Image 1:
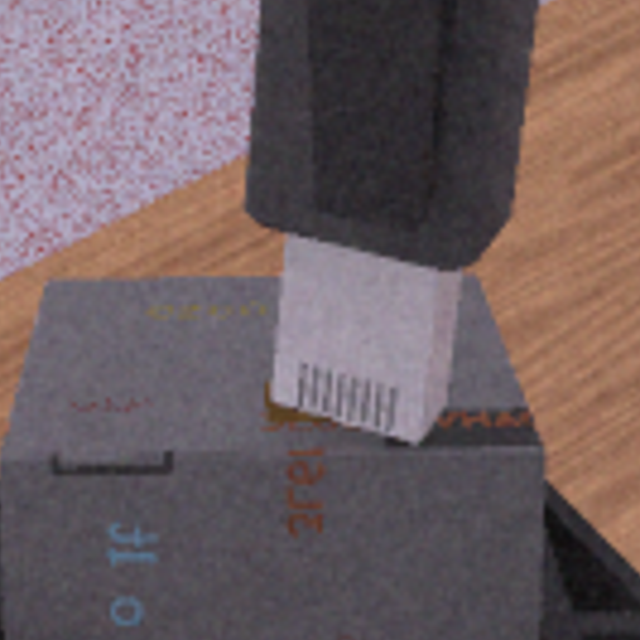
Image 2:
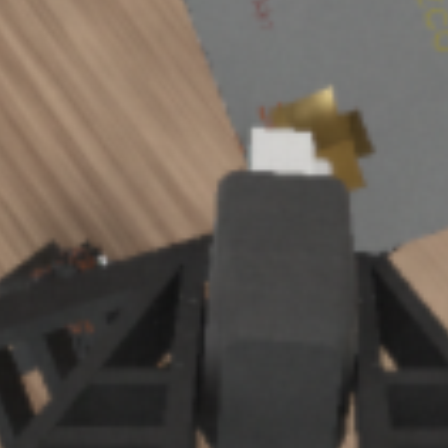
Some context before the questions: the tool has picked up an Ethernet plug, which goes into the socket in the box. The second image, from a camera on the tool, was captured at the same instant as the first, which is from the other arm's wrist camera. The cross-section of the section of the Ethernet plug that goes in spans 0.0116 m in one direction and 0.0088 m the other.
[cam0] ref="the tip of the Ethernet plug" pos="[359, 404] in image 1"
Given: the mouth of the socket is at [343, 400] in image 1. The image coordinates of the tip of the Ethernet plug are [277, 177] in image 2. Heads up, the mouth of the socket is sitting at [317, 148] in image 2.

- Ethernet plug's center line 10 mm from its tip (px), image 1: [371, 281]
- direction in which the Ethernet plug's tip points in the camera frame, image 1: [-0.08, 0.96, 0.26]
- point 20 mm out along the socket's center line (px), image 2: [328, 223]
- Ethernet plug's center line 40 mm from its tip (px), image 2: [278, 402]
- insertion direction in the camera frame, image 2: [-0.02, -0.16, 0.99]
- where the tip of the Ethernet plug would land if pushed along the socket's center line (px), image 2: [277, 169]
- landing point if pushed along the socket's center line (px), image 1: [358, 431]
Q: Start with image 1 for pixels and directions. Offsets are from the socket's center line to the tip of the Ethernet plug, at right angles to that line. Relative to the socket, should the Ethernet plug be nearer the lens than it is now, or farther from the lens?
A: Farther
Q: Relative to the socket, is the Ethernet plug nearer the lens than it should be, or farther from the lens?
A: Nearer
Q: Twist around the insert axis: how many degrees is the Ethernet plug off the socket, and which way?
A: 25°, clockwise
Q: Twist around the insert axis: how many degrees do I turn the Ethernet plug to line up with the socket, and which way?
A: 25°, counterclockwise
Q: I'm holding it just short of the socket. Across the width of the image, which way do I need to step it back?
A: To the left.
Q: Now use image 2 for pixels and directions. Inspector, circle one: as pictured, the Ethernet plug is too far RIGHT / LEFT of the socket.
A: Left
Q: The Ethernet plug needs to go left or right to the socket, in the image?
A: Right
